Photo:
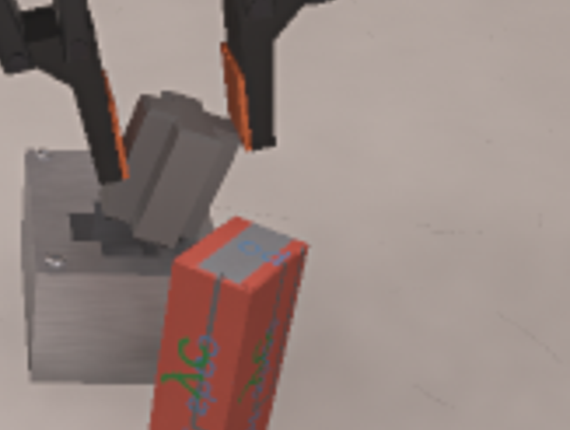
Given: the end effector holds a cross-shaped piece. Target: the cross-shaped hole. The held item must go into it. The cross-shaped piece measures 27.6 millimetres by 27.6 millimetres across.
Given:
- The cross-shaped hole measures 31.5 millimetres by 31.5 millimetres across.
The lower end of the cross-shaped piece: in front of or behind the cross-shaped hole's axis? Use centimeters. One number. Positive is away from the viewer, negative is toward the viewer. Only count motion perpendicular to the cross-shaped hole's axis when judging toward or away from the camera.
-0.1
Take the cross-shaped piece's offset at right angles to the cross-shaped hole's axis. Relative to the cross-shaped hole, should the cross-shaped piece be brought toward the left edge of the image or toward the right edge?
It should be brought toward the left edge.
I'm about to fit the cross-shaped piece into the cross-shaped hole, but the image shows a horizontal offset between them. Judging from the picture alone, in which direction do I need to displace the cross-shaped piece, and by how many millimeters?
Left, 5 mm.
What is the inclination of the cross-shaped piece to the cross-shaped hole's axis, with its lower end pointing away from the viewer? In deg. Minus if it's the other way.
-4
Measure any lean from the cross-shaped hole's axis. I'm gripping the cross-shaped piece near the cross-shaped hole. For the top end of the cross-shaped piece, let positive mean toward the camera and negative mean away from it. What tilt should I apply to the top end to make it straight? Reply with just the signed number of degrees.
4
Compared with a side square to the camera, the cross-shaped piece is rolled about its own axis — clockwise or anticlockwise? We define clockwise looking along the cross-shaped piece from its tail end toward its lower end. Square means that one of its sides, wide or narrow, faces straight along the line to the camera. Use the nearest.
Anticlockwise
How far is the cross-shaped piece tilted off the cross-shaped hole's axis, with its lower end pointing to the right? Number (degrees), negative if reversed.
-16
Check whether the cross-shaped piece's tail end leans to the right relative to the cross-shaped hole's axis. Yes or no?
Yes
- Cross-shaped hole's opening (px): (125, 227)
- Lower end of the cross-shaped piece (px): (144, 220)
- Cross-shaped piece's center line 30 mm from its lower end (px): (186, 126)
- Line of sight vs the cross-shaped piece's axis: 66°
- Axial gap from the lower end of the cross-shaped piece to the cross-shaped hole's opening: 0.4 cm
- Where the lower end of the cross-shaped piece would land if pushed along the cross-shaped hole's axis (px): (143, 231)
